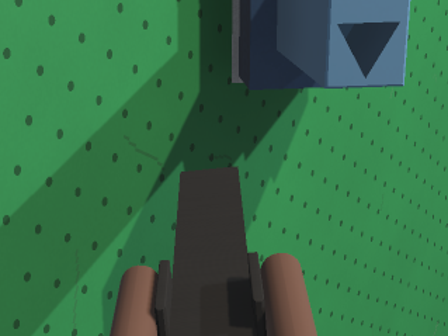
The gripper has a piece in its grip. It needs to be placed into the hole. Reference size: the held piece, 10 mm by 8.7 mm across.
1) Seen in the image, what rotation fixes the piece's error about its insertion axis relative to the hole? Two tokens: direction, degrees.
clockwise 5
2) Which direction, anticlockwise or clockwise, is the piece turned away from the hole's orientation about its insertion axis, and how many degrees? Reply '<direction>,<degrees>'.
anticlockwise,5
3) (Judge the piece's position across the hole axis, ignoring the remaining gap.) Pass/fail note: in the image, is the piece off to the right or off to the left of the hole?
Off to the left
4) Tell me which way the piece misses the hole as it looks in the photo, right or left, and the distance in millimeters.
Left, 26.6 millimeters
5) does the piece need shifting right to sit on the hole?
yes
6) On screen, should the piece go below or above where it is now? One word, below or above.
above
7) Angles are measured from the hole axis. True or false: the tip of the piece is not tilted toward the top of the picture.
False
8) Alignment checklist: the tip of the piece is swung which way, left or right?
right
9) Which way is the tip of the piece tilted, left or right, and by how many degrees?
Right, 5 degrees
